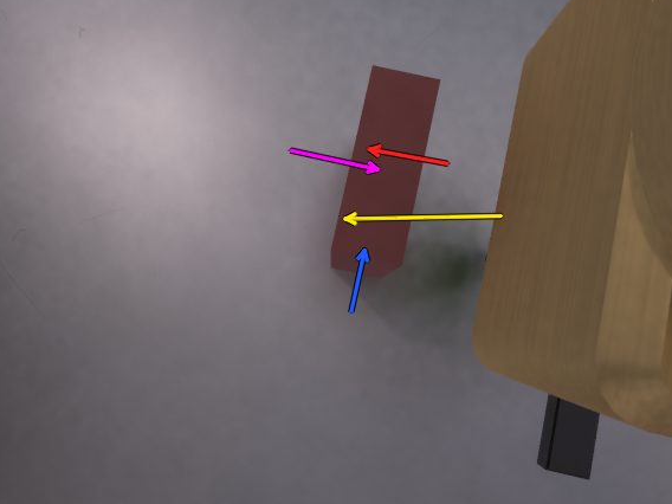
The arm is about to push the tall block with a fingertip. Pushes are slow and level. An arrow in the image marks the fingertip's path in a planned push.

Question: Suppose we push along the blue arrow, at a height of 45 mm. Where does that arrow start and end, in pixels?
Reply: From [351, 311] to [364, 250]

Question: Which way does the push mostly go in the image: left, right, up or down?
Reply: up

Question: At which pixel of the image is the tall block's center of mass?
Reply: [377, 188]

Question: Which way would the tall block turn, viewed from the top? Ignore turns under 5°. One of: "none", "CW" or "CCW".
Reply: none
